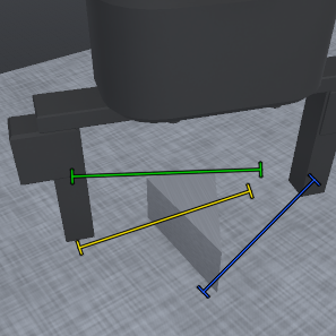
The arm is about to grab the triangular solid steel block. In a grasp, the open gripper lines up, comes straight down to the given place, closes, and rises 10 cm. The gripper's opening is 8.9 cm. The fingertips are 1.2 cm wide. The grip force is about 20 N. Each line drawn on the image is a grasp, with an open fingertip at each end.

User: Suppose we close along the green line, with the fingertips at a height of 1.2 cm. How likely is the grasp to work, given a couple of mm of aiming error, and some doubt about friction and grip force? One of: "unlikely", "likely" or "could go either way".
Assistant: unlikely
